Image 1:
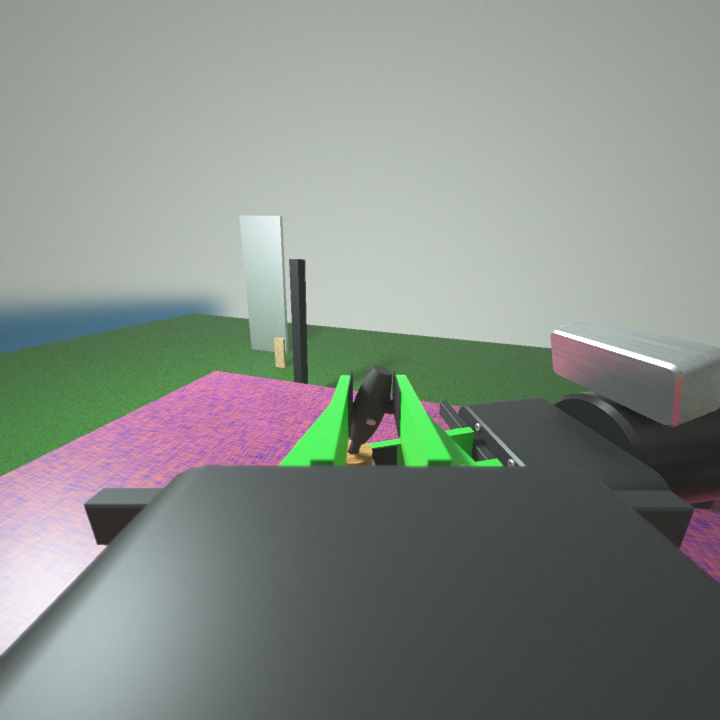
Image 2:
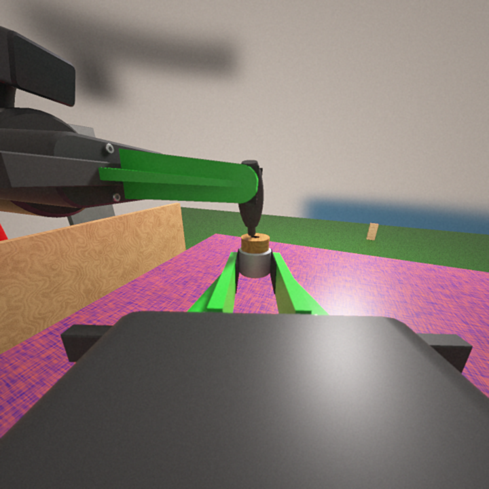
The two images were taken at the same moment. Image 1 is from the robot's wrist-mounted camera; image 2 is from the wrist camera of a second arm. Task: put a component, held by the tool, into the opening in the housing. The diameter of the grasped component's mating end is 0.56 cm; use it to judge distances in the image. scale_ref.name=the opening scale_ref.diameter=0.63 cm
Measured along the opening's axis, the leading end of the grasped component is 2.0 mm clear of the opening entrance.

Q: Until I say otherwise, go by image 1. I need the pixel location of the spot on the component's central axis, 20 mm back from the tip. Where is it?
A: (364, 419)
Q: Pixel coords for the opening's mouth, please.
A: (353, 450)
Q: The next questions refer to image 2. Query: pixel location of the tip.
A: (251, 234)
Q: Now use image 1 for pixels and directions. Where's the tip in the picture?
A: (353, 450)
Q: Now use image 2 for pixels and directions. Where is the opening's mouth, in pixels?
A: (255, 236)
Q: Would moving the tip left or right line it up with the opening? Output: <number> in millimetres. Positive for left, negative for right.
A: -2.5
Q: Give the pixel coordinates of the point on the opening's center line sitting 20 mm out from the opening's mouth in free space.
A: (255, 208)
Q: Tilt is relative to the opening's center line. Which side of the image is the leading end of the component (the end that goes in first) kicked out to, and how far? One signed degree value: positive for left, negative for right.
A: -2°
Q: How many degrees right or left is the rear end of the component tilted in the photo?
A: 2° left.
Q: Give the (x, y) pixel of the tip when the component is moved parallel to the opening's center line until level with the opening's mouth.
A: (251, 236)
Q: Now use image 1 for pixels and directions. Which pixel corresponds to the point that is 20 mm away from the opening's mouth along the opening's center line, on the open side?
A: (352, 418)
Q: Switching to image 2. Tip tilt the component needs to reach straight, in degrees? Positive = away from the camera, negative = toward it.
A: -18°
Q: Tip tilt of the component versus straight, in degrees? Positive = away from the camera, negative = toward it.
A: +18°
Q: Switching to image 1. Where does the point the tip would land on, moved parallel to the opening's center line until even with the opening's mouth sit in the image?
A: (353, 453)
